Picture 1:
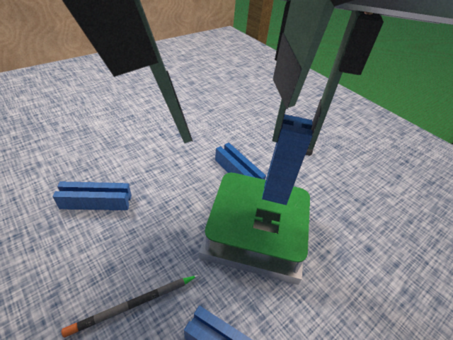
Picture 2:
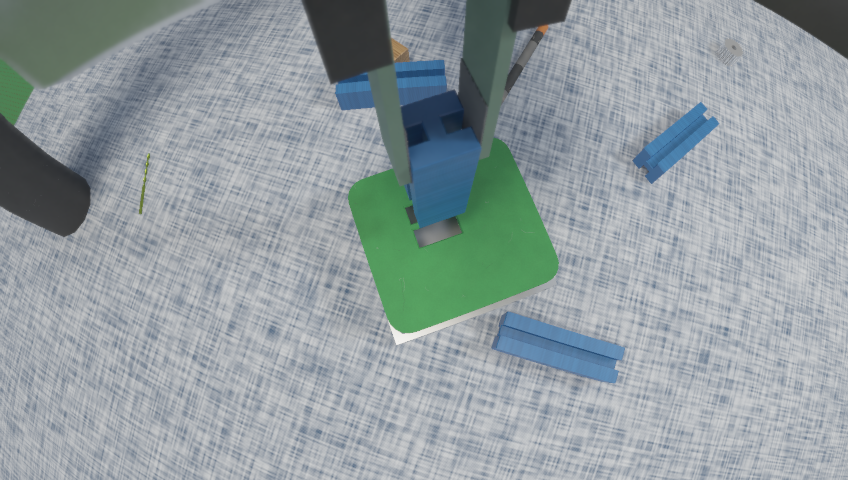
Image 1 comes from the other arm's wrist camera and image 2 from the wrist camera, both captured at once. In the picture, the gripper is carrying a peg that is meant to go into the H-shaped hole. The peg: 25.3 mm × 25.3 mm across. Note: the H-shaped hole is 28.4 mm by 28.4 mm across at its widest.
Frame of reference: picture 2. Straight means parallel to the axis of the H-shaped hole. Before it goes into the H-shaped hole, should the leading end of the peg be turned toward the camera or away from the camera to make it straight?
toward
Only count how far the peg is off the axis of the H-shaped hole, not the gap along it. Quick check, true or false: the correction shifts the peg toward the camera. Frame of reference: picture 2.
False
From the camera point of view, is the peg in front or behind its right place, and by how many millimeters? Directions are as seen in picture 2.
In front, 2 mm
